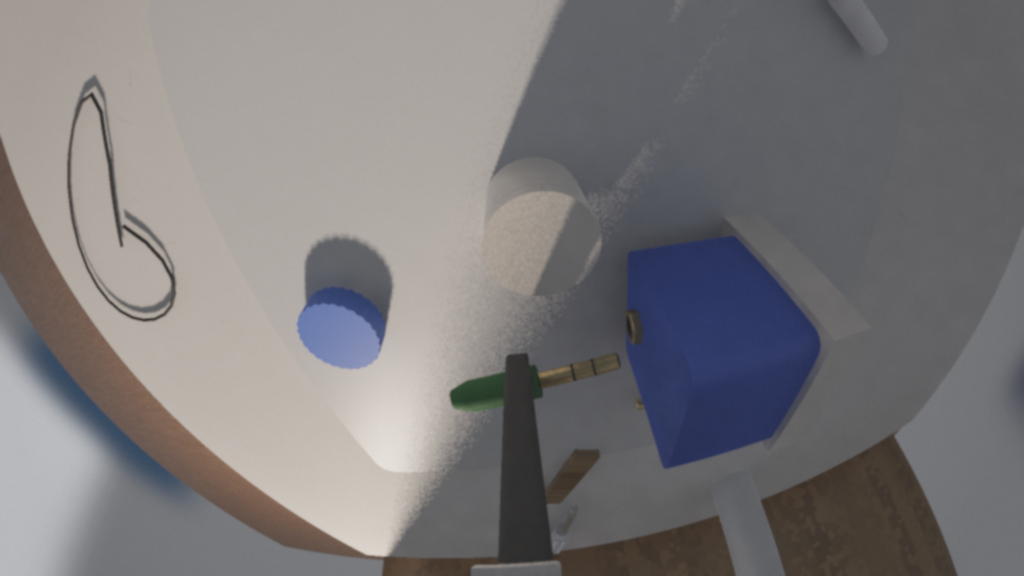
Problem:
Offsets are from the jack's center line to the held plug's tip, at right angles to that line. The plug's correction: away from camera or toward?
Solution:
Away from the camera.

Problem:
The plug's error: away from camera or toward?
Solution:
Toward the camera.

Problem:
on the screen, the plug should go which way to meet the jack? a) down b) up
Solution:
b

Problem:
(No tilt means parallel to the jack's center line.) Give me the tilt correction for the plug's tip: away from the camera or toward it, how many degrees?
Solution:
Away from the camera, 6°

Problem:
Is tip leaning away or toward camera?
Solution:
toward

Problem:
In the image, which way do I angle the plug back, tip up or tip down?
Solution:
Tip down

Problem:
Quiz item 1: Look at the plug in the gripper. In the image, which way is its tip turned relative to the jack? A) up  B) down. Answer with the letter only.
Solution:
A

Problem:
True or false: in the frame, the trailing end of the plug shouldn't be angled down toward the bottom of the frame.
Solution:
True
